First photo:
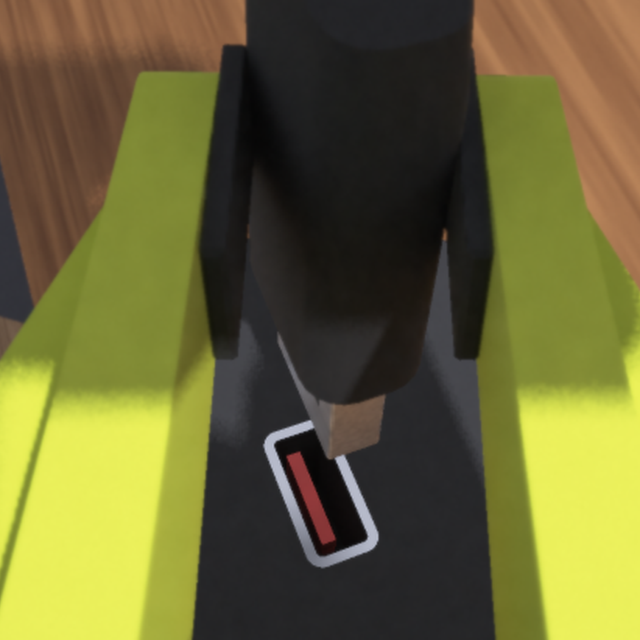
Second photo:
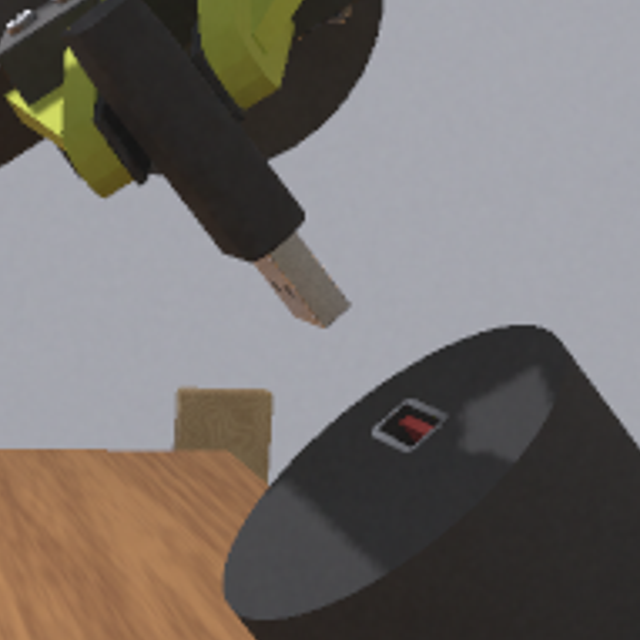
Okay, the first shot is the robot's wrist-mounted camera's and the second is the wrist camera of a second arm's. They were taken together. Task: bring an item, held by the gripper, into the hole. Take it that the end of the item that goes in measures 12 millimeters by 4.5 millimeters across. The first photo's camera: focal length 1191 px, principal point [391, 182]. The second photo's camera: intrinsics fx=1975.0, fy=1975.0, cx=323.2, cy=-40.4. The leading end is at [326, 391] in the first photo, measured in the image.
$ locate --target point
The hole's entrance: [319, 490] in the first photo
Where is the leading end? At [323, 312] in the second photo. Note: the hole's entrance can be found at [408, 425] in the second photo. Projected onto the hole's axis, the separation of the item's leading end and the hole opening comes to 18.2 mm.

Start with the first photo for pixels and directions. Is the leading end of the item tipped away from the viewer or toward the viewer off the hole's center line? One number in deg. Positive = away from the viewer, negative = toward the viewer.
0.1
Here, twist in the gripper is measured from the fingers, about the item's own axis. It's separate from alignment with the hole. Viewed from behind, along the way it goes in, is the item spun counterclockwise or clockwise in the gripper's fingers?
counterclockwise
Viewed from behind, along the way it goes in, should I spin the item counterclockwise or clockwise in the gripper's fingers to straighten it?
clockwise
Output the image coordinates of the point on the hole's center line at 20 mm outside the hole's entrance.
[328, 379]
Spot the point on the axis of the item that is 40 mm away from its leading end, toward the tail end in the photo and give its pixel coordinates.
[353, 33]
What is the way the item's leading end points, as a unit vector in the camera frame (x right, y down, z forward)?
[-0.08, 0.65, 0.76]
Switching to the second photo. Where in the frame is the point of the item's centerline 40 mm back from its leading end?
[127, 54]
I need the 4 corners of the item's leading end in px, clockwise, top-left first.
[294, 318], [321, 295], [353, 305], [325, 330]
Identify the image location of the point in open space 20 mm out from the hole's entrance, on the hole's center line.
[314, 300]
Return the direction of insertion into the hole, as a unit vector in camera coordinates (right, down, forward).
[0.59, 0.80, 0.15]
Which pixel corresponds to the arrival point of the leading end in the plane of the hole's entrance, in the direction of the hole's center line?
[408, 424]
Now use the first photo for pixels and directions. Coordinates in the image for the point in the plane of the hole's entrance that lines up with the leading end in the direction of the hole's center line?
[319, 489]
